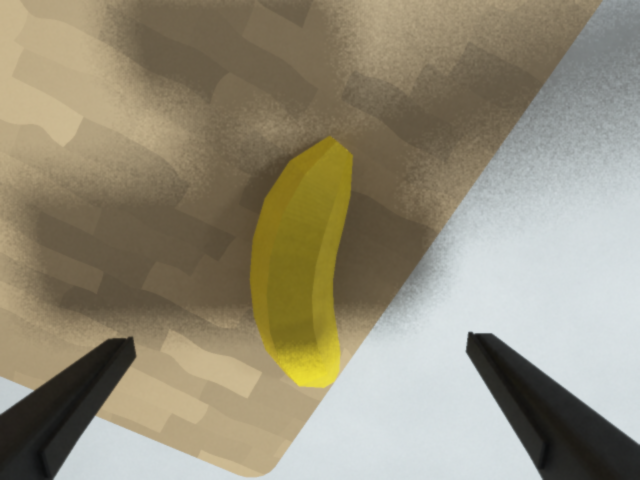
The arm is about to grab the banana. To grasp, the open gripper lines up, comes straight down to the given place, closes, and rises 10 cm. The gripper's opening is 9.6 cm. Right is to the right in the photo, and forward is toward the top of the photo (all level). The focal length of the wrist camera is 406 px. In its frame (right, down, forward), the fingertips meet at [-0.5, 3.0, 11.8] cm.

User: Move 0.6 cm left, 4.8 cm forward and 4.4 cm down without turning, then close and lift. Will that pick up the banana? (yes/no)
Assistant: no

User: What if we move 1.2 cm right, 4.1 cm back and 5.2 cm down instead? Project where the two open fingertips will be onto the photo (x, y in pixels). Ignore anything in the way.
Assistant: [225, 359] and [441, 356]

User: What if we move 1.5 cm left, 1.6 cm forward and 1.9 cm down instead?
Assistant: [106, 269] and [404, 265]
